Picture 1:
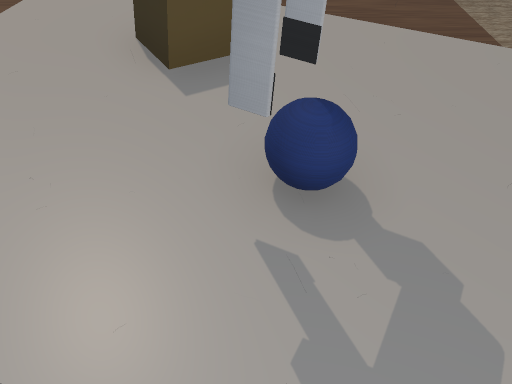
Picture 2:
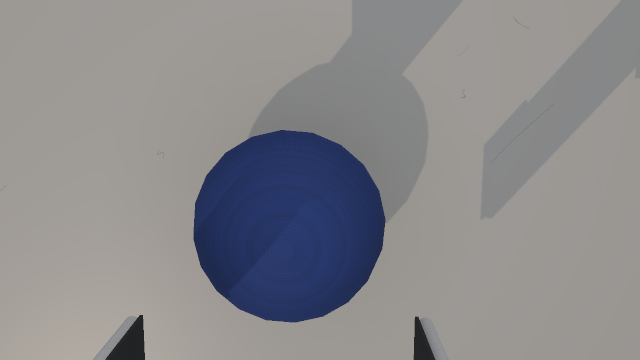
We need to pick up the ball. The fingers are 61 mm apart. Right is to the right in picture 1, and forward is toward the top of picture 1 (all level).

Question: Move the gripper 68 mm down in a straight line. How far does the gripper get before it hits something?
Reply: About 57 mm
